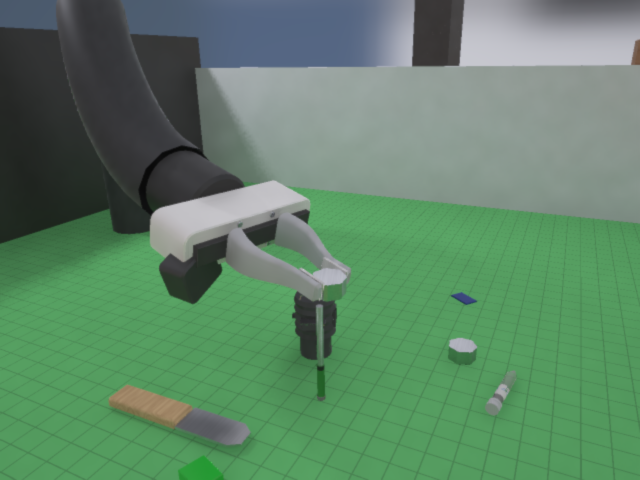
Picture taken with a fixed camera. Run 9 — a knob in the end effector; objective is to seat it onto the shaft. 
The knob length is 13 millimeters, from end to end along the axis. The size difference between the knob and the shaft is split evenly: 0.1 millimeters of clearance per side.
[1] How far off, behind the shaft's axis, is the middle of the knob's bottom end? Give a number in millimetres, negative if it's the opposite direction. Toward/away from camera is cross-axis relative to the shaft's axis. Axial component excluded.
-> -6.0
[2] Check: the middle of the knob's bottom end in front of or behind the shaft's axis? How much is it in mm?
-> In front, 6.0 mm
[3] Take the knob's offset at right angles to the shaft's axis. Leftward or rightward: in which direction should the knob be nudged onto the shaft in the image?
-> Leftward
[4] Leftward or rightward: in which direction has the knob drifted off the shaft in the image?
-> Rightward
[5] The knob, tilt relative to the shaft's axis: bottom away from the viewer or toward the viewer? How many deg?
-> Away, 6°
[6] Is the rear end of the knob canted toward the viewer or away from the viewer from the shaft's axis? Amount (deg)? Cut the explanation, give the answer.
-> Toward, 6°
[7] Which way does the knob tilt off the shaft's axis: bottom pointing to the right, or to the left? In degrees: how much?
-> Left, 2°
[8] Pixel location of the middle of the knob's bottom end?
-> [329, 292]
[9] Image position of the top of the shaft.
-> [319, 305]
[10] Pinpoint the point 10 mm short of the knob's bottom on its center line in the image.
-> [329, 280]
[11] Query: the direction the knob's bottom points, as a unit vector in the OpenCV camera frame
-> [-0.02, 0.90, 0.44]
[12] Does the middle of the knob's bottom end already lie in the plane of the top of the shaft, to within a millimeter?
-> No
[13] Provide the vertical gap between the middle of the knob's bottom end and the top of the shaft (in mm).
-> 13.8 mm
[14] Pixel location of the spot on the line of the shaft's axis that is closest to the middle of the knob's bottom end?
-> [319, 289]
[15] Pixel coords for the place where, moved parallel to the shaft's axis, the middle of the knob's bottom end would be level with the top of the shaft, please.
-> [329, 309]
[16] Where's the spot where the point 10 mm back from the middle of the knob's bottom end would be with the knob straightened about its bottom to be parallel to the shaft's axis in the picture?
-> [328, 279]
